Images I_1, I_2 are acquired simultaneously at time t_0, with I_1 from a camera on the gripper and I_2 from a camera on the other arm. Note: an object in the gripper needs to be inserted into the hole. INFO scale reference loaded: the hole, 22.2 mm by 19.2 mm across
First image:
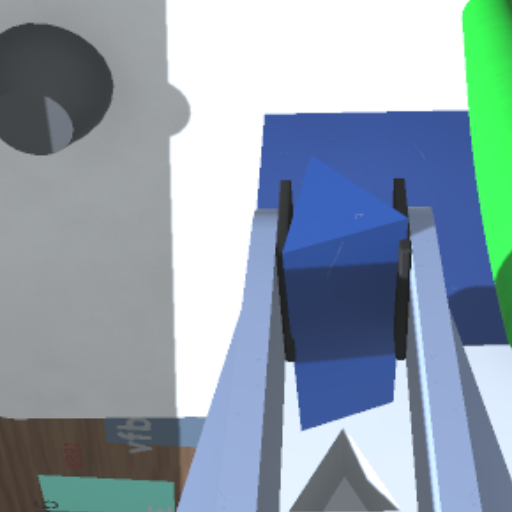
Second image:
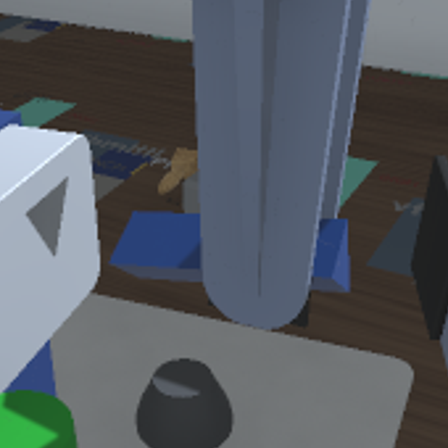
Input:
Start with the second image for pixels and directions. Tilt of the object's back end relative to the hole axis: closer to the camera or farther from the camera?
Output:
closer

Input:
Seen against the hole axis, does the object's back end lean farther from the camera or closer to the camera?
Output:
closer

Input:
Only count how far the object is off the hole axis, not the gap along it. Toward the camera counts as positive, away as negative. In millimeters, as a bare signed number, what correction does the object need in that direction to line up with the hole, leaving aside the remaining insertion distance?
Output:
4.3

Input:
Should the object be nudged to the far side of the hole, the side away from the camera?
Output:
No

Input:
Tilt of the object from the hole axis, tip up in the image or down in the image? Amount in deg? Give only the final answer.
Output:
6° down

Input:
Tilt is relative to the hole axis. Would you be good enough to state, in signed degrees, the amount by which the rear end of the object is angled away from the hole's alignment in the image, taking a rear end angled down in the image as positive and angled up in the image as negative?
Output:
-6°

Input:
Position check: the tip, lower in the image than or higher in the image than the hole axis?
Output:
lower

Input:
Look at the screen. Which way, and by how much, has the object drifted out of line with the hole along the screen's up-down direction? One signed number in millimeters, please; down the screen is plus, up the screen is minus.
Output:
+5.3 mm

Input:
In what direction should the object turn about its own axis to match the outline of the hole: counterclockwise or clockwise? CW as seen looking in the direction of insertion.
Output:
clockwise

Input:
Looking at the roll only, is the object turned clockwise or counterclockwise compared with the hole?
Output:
counterclockwise
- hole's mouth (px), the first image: (344, 482)
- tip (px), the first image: (338, 392)
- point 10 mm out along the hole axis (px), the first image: (343, 455)
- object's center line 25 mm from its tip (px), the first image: (336, 322)
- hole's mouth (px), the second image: (50, 215)
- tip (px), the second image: (127, 250)
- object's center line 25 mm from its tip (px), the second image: (219, 256)
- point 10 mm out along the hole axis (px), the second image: (84, 222)
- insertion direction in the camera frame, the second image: [-0.93, -0.15, 0.34]
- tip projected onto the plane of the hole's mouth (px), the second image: (54, 237)
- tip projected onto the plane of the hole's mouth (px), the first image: (340, 452)

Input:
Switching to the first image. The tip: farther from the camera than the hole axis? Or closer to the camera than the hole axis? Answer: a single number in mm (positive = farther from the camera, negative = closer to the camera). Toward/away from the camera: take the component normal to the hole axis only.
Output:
6.8

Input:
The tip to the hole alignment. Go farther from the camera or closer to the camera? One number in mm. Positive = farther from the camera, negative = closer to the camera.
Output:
-6.8
